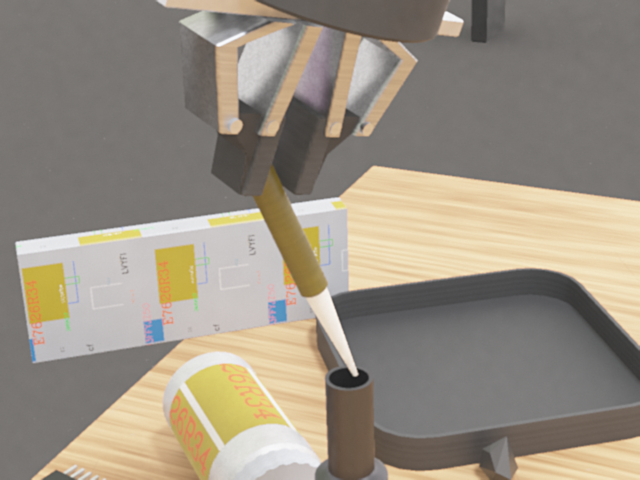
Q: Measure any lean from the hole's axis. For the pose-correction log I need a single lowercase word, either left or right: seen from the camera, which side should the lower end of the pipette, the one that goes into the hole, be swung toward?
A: left
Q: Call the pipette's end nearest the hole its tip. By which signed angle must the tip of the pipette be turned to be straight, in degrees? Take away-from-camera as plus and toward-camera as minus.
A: -2.6°
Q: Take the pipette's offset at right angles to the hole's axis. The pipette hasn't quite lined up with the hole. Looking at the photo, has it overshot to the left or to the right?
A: It has overshot to the right.
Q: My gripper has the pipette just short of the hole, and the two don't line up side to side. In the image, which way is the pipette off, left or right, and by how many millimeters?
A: Right, 2.4 mm
